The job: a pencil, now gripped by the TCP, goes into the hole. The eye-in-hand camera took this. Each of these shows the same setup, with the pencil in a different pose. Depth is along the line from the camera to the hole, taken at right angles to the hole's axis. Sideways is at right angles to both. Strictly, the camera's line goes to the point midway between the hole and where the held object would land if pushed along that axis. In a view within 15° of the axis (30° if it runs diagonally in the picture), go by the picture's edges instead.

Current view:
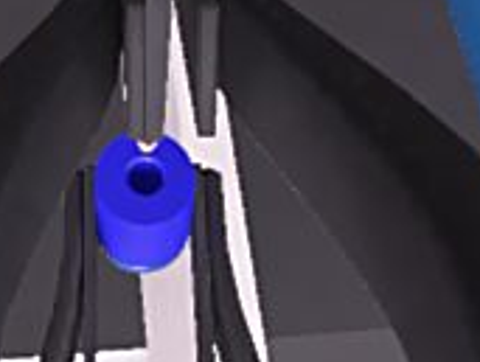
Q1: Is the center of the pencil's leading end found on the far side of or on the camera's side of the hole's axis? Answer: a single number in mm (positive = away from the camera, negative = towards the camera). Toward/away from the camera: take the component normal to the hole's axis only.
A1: 0
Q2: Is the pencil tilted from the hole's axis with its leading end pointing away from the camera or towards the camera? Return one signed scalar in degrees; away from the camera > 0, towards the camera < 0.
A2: 0
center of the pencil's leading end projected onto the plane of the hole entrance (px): (145, 176)
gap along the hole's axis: 10 mm

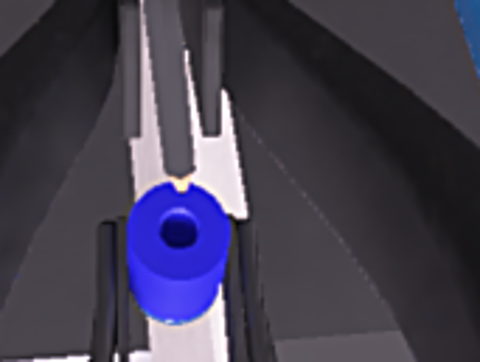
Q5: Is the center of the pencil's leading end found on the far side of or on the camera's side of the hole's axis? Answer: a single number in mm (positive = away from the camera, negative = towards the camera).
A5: 0
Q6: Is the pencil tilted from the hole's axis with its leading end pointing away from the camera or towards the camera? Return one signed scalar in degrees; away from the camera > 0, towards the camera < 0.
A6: -7
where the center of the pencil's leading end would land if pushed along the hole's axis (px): (179, 228)
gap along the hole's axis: 16 mm

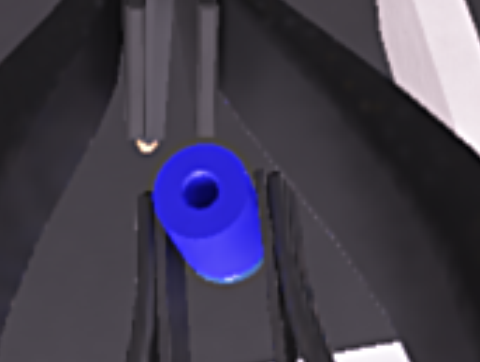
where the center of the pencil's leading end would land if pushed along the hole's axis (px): (173, 195)
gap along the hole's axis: 20 mm
